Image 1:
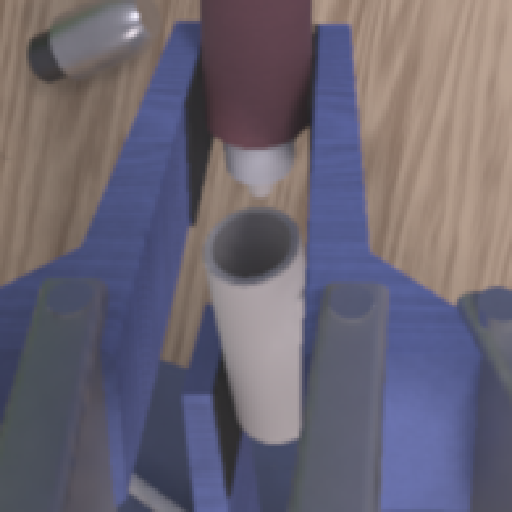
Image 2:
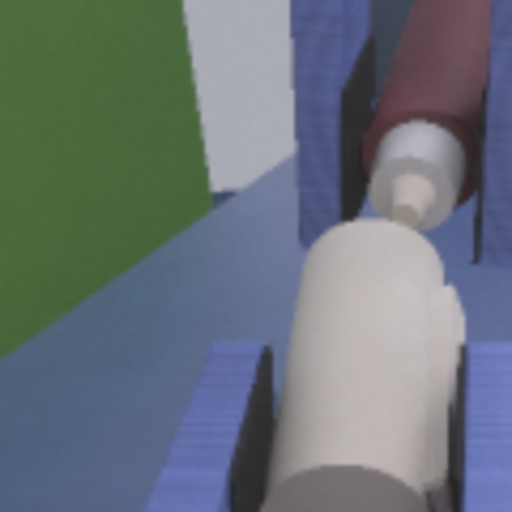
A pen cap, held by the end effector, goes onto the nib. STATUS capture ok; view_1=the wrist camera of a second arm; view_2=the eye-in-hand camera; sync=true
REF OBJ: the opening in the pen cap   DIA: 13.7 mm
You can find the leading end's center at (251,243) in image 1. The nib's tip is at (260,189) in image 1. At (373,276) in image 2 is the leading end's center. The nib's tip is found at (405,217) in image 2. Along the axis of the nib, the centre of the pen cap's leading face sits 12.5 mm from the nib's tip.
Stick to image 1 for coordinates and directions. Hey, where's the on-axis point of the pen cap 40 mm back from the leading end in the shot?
(279,398)
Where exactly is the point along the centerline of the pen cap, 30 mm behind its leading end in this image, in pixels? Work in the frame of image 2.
(354,455)
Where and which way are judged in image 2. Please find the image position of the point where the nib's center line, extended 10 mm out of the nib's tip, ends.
(392,259)
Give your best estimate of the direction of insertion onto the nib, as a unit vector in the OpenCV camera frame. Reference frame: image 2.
[0.11, -0.40, 0.91]
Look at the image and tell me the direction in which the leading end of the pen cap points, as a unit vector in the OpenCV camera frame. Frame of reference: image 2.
[0.01, -0.46, 0.89]
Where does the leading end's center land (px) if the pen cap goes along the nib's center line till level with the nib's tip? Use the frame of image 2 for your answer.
(390,222)
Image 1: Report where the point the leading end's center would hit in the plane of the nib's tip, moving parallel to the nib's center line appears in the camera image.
(250,184)
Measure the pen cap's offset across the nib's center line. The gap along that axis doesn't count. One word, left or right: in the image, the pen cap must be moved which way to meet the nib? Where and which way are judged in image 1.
right
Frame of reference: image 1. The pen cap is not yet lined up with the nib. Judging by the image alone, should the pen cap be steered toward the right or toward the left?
Toward the right
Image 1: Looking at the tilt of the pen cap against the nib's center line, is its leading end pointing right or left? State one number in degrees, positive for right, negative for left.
-6.2
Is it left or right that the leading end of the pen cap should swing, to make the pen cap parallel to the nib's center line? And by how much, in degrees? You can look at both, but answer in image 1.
right, 6.2 degrees
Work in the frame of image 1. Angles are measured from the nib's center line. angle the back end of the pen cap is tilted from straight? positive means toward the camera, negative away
-3.1°
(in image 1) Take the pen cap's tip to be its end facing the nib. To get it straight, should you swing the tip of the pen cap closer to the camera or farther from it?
farther
